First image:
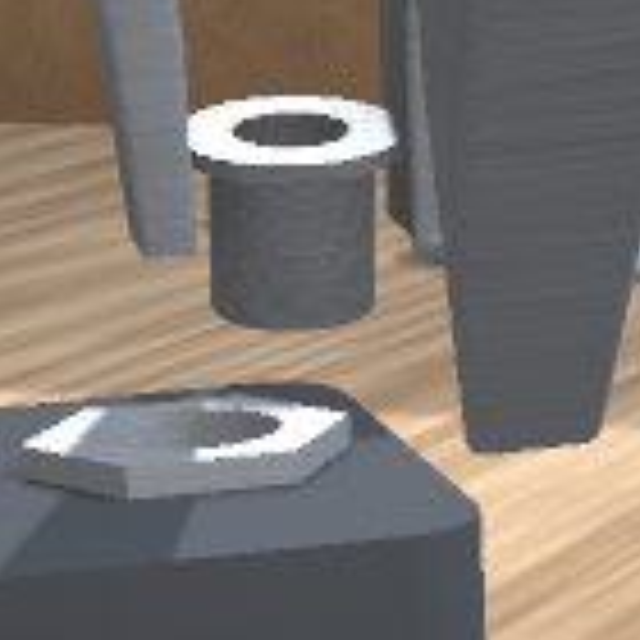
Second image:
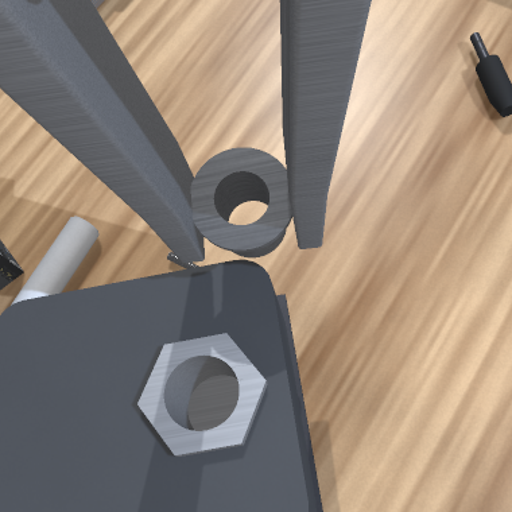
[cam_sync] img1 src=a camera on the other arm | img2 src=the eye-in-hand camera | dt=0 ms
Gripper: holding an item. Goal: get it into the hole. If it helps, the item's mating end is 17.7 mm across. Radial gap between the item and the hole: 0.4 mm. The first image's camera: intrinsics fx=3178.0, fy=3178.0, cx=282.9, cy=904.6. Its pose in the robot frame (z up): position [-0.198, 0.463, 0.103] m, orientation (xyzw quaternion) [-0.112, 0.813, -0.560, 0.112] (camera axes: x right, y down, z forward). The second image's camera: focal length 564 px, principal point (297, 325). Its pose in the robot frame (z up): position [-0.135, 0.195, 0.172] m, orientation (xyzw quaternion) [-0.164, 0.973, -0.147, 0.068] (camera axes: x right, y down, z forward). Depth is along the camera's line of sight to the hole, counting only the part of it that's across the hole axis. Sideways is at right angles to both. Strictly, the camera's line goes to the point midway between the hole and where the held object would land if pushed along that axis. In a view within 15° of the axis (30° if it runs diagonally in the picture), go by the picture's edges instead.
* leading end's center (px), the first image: (293, 302)
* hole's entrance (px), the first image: (185, 429)
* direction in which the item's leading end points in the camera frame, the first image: [0.02, 0.86, 0.51]
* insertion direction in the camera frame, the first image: [0.06, 0.94, 0.35]
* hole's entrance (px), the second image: (201, 392)
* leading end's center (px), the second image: (252, 224)
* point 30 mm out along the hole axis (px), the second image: (162, 361)
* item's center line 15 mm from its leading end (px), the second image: (244, 204)
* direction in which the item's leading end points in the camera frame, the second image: [0.05, 0.13, 0.99]
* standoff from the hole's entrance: 4.1 mm
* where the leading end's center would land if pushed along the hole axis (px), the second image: (255, 231)
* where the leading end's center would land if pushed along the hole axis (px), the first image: (295, 340)

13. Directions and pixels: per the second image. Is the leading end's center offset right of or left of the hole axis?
right

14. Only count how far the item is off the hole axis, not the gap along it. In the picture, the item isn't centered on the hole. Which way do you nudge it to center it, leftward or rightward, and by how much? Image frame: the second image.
Leftward, 32.0 mm

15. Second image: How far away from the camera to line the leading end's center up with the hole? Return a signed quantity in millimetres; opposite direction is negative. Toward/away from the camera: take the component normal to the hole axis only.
-30.6

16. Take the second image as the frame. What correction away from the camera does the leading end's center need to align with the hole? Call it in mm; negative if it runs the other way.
-30.6

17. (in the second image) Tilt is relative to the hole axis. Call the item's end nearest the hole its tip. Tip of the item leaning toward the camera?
No
